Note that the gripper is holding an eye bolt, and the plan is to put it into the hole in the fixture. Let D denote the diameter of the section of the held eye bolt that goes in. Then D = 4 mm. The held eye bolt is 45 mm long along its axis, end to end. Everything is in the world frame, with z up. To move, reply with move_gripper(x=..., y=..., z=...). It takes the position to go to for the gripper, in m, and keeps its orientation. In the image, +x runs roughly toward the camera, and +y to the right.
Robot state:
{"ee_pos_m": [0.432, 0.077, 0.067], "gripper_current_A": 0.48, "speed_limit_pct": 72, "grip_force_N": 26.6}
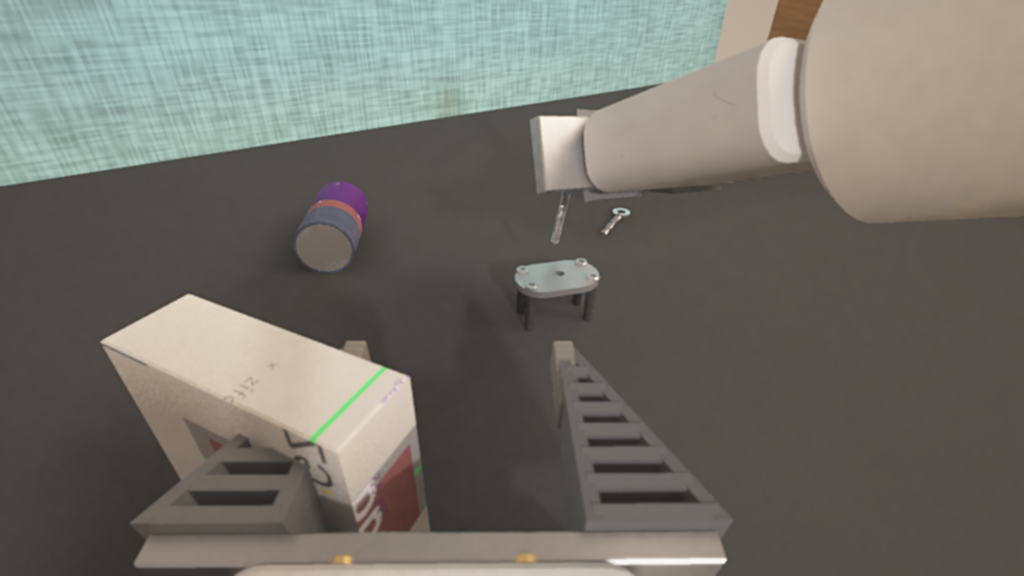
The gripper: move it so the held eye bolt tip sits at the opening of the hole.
move_gripper(x=0.451, y=0.078, z=0.060)
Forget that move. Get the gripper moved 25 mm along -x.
move_gripper(x=0.407, y=0.077, z=0.067)
